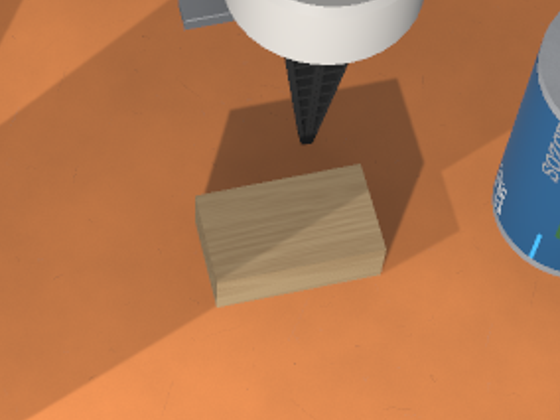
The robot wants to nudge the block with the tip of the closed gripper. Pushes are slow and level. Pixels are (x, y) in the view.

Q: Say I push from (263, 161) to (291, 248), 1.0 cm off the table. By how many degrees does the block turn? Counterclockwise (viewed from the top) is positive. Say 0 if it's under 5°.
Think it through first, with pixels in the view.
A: In the view, it goes mostly down.
The center of mass is at (288, 235).
The push's line passes through the center of mass.
Pushing down, through the center of mass, slides it with almost no turn.
Answer: 0
